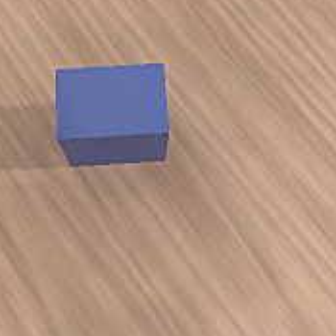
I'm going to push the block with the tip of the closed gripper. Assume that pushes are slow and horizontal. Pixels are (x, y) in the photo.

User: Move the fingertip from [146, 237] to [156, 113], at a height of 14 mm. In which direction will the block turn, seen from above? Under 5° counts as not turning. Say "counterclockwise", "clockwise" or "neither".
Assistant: counterclockwise
